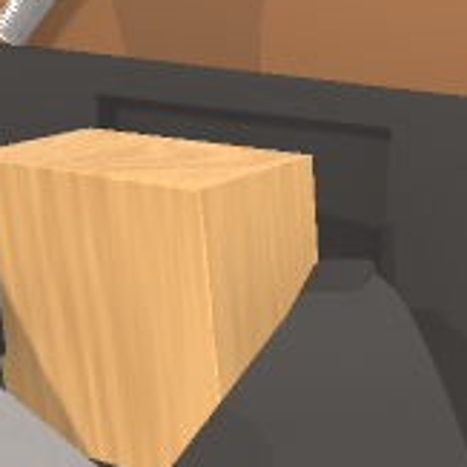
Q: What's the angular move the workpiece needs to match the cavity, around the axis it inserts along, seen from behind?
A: 6 degrees clockwise
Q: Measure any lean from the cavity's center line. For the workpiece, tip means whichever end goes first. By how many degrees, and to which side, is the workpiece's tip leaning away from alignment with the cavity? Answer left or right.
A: 26 degrees, right
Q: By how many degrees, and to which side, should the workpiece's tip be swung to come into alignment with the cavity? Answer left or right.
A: 26 degrees, left
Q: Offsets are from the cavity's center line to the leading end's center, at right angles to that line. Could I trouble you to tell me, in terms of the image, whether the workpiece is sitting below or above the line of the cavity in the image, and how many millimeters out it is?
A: Above, 2 mm
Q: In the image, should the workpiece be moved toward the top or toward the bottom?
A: Bottom
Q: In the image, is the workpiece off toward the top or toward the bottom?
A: Top
